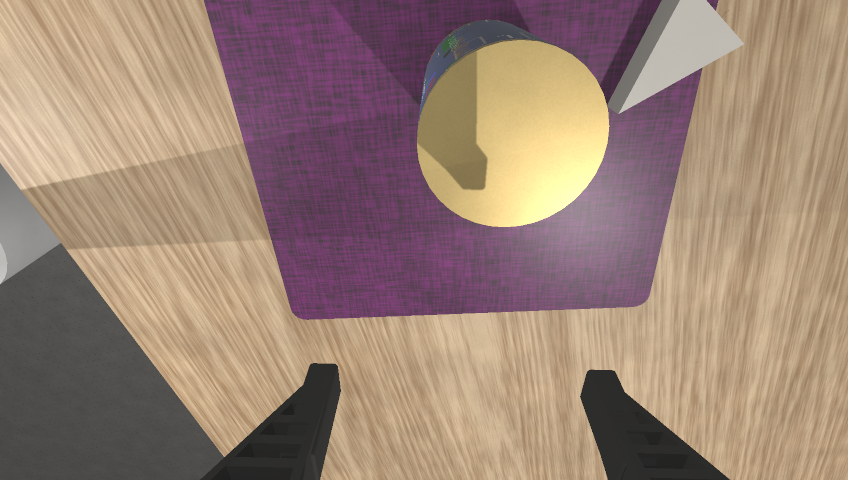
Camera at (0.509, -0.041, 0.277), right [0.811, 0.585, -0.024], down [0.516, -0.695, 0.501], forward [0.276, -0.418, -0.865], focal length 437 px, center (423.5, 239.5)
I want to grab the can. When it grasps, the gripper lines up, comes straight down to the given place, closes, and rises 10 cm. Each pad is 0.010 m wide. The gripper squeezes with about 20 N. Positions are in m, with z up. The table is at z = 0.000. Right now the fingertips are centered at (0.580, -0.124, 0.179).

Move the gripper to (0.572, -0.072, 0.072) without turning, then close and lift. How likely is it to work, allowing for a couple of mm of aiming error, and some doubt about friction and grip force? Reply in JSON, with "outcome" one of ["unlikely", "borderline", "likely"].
{"outcome": "borderline"}

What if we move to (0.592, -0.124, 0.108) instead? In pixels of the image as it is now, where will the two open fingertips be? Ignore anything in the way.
(390, 270) and (556, 274)

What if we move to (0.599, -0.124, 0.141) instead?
(398, 325) and (589, 330)

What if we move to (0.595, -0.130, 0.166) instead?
(372, 376) and (588, 382)

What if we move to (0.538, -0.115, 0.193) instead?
(203, 332) and (505, 338)
